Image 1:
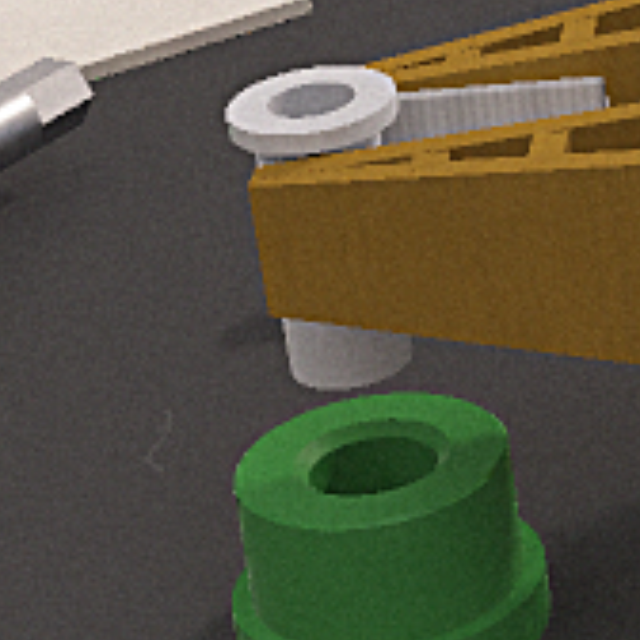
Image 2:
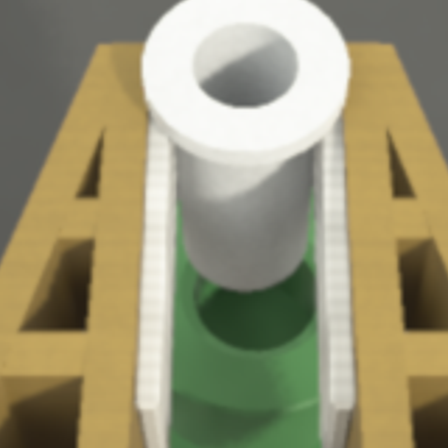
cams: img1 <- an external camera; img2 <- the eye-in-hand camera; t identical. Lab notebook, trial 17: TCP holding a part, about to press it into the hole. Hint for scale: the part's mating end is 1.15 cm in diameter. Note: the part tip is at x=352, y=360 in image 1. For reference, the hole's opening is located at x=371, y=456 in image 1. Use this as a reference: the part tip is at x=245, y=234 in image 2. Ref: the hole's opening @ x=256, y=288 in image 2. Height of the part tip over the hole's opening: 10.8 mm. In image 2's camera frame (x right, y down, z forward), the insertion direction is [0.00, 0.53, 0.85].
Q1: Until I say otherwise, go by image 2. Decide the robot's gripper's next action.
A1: Move the part 1.0 mm right. Then push it straight in.
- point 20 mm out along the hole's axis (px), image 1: x=343, y=265
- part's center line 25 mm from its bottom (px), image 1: x=313, y=115
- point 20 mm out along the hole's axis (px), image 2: x=257, y=186
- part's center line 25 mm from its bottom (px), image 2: x=245, y=76
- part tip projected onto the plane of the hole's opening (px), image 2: x=245, y=285
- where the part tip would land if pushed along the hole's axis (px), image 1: x=367, y=462
